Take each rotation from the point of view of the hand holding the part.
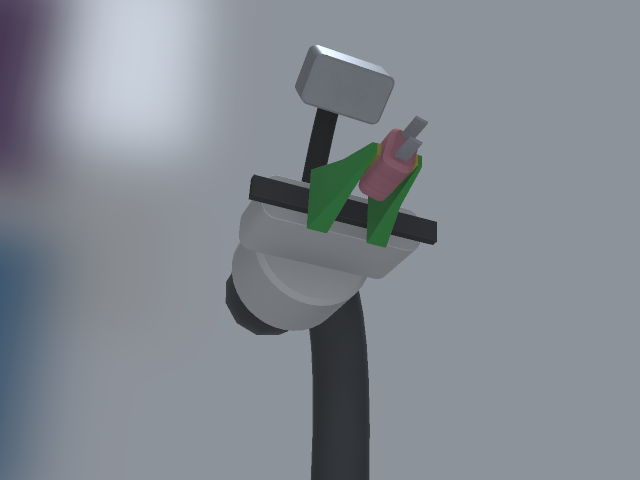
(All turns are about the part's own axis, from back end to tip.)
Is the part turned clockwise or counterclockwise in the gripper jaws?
Counterclockwise
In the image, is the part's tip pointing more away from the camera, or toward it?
Toward
